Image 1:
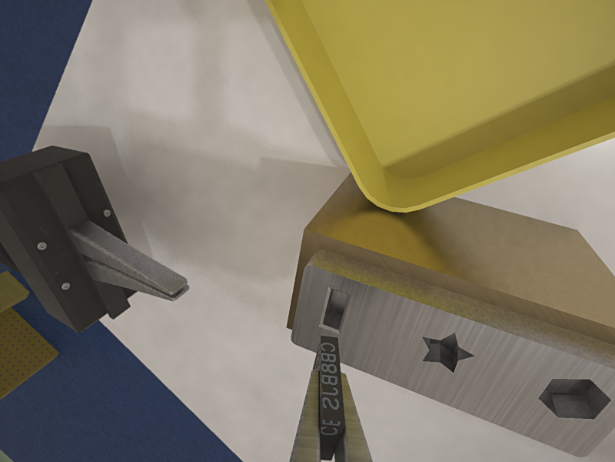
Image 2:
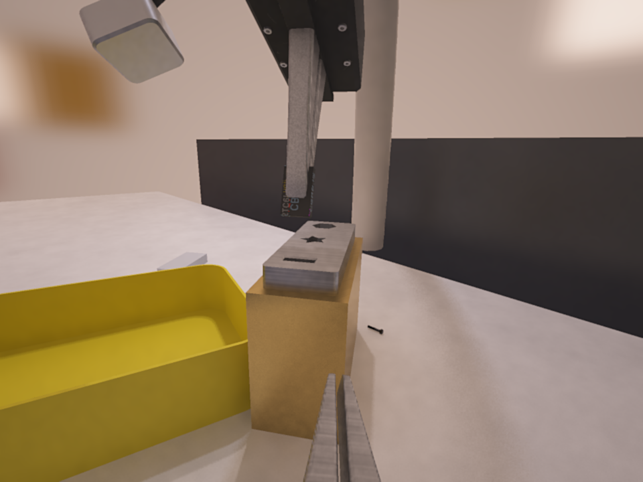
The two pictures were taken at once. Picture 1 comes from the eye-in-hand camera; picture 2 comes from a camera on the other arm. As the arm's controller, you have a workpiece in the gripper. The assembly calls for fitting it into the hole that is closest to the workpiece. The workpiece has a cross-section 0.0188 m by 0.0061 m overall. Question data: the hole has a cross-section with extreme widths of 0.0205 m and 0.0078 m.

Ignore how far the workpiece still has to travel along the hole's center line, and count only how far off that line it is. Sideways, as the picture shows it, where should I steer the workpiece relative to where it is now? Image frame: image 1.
Further left

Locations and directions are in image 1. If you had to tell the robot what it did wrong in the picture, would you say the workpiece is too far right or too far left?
I'd say it's too far right.

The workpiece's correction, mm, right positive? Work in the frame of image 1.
-3 mm

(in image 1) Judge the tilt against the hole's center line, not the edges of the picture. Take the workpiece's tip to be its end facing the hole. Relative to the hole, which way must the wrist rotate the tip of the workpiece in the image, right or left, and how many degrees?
Right, 19 degrees

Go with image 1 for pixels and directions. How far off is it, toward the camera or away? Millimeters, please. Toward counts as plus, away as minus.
+3 mm
